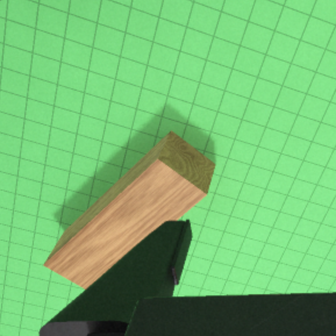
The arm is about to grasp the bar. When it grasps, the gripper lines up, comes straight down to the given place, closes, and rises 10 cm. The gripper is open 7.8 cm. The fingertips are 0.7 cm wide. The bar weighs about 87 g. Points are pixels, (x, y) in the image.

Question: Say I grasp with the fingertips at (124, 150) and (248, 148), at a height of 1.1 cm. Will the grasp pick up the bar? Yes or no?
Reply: No
